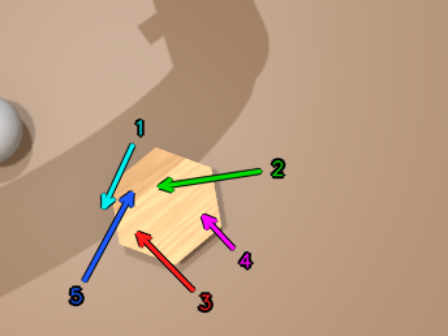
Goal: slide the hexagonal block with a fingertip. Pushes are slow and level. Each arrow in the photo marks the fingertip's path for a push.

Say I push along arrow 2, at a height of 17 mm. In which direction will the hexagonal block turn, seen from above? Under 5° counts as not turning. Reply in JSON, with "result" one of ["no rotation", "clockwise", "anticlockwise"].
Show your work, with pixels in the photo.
The push goes from (259, 171) to (160, 186).
In the photo, it goes mostly left.
The center of mass is at (166, 205).
The push's line passes above the center of mass.
Pushing left, above the center of mass, turns it counterclockwise.
Answer: {"result": "anticlockwise"}
